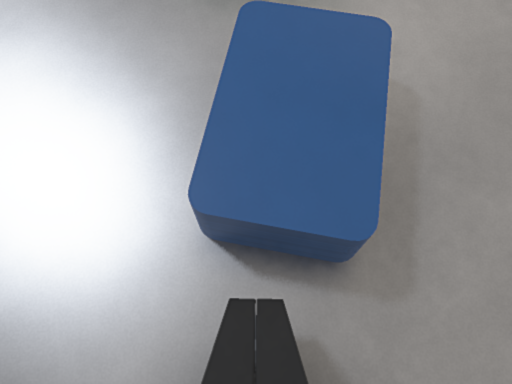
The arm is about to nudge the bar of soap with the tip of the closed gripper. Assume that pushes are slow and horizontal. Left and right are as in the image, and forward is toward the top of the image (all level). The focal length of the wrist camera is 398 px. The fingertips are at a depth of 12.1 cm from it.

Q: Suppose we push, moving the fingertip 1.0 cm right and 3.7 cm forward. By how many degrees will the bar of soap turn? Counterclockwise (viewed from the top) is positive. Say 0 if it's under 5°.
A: 0
